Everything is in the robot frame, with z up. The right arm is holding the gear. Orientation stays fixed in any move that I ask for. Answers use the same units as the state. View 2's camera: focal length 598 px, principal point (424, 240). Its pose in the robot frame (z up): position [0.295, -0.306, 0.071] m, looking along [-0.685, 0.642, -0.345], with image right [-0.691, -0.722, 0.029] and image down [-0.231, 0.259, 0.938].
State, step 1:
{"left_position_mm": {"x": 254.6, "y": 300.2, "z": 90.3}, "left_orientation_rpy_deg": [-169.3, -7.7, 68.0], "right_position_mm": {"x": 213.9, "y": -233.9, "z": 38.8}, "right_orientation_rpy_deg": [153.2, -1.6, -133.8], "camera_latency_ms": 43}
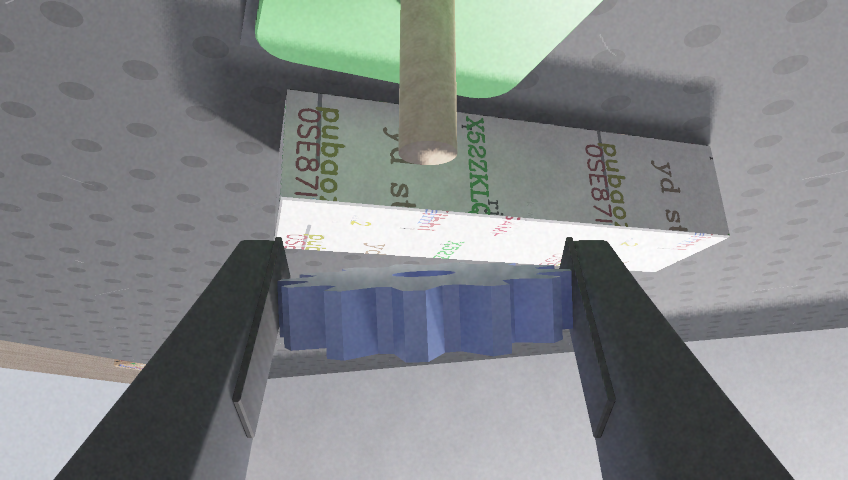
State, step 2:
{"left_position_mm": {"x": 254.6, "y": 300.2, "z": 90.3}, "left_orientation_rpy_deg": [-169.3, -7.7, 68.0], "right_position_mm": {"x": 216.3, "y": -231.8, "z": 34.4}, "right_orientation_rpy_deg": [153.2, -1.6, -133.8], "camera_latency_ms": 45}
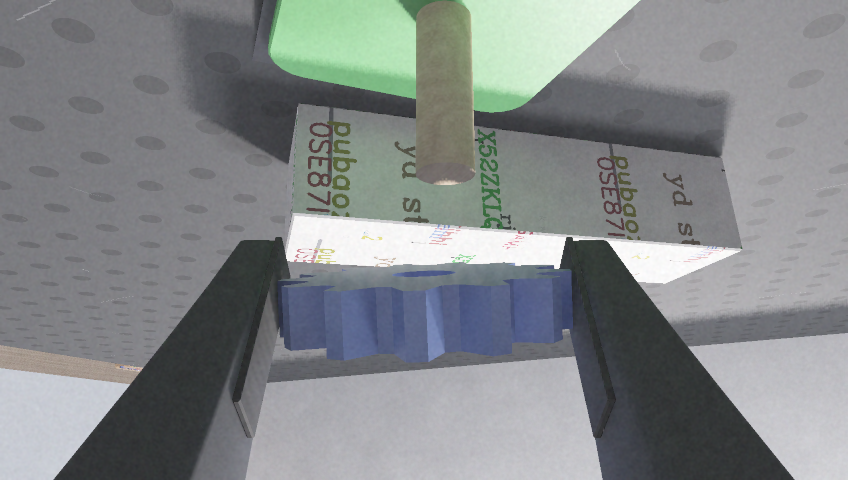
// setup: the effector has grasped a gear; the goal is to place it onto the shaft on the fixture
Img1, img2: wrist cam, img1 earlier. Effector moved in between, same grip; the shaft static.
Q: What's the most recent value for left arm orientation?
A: [-169.3, -7.7, 68.0]
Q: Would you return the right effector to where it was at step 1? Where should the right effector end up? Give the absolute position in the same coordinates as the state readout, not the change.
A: {"x": 213.9, "y": -233.9, "z": 38.8}
